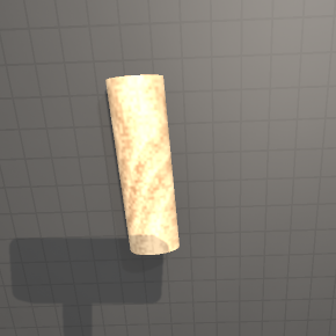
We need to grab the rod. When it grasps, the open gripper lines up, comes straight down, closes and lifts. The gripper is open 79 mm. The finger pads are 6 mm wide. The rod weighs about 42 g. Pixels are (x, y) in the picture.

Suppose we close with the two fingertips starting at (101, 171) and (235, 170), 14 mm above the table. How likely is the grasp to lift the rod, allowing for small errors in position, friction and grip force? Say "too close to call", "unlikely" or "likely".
likely
